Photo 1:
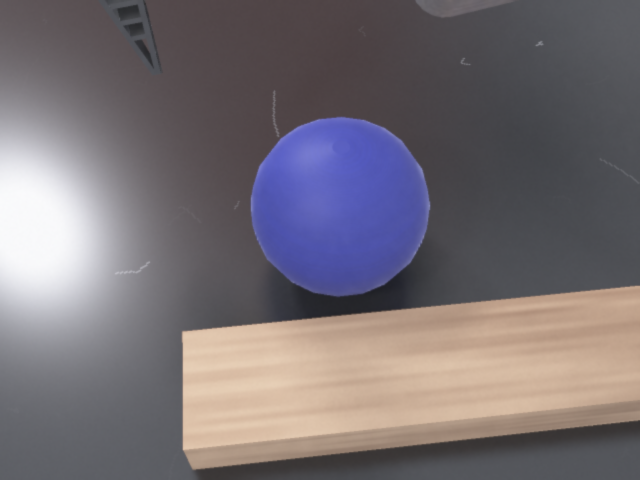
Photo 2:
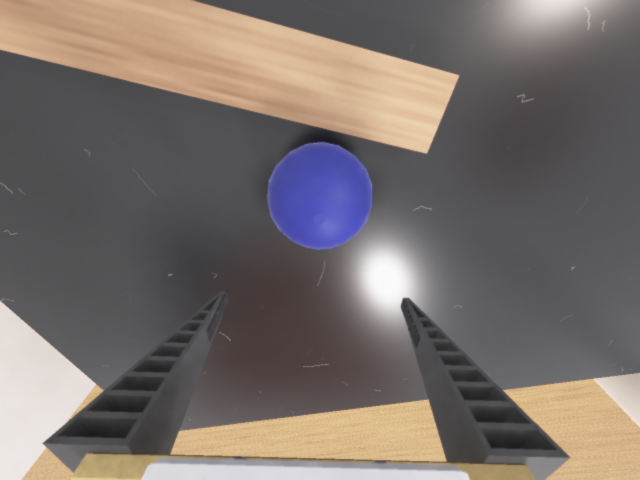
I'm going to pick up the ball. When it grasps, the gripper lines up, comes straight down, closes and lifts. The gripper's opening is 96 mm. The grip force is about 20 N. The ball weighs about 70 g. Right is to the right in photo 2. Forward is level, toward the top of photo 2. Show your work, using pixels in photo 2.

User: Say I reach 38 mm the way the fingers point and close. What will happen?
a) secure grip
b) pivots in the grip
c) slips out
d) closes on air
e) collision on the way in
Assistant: Open fingertips: (246, 258) and (386, 263)
Their height above the table: 29 mm
Way in: clear.
Between the pads: nothing. They close 12 mm to the side of it.
Answer: d
